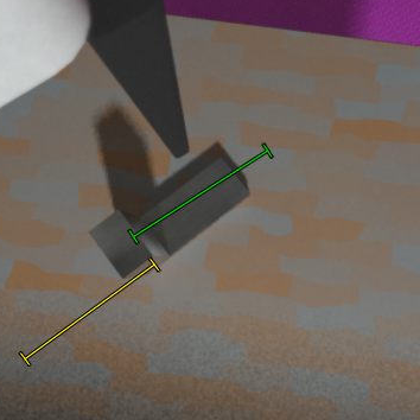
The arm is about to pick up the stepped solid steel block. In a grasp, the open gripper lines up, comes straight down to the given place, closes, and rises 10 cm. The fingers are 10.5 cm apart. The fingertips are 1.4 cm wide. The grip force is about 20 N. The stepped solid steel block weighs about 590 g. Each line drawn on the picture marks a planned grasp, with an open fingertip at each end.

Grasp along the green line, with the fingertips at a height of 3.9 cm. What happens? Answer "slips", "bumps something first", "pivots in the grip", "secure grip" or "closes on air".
bumps something first
